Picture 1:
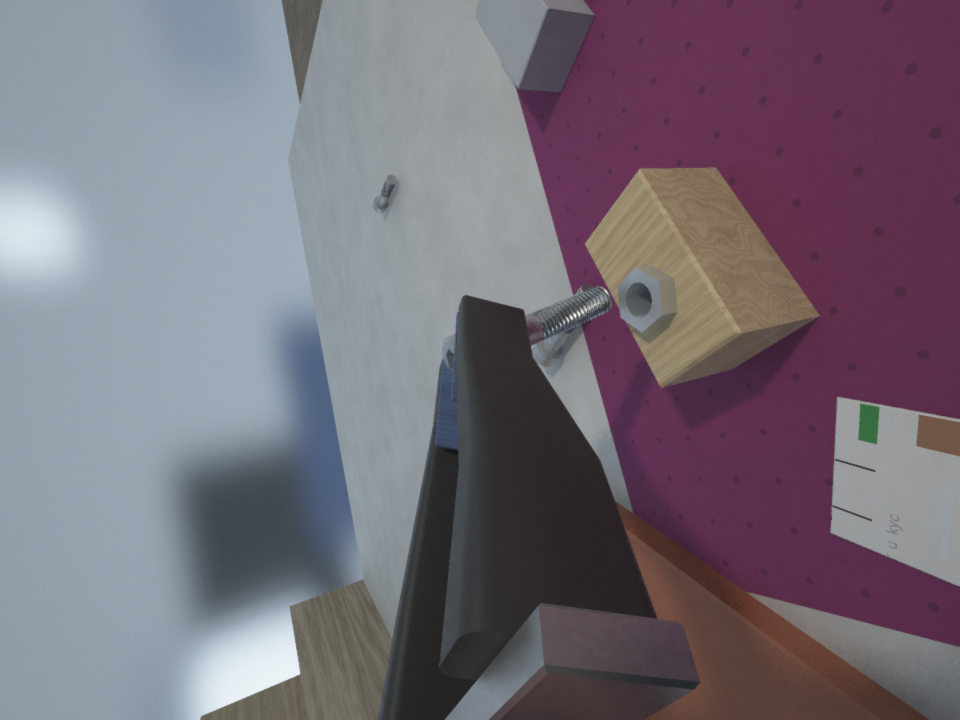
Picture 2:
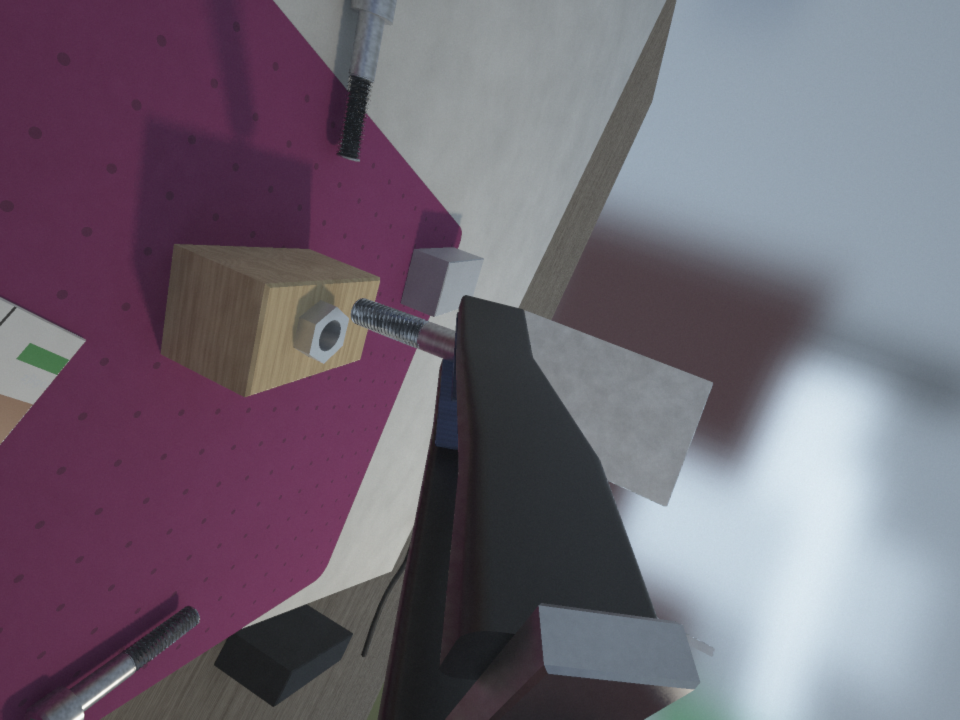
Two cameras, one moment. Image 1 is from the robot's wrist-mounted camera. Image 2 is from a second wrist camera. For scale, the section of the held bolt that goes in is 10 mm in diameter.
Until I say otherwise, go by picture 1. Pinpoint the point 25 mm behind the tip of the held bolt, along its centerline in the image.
(545, 323)

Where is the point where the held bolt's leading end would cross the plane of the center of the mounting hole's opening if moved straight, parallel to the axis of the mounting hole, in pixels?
(611, 297)

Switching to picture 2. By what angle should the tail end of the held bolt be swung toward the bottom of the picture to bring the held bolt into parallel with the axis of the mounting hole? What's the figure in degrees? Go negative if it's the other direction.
1

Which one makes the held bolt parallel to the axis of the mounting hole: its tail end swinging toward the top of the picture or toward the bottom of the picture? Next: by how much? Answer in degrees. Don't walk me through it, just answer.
down, 1°

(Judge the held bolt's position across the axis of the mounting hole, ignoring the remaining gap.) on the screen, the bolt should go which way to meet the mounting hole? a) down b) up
a

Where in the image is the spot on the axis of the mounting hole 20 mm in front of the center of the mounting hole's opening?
(378, 357)

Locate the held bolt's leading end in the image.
(360, 311)

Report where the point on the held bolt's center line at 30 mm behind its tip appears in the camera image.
(427, 336)

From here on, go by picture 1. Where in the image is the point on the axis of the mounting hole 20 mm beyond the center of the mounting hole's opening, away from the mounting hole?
(589, 308)

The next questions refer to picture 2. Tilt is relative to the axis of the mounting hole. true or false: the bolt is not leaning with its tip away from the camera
false

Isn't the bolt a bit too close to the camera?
No

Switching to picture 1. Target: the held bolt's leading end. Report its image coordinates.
(602, 299)

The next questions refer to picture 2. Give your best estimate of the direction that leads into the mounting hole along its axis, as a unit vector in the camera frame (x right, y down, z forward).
[-0.89, -0.38, 0.25]

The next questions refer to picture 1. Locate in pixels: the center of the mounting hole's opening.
(638, 300)

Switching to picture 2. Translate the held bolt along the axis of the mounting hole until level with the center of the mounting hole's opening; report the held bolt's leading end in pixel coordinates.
(349, 306)

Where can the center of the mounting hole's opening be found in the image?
(330, 335)
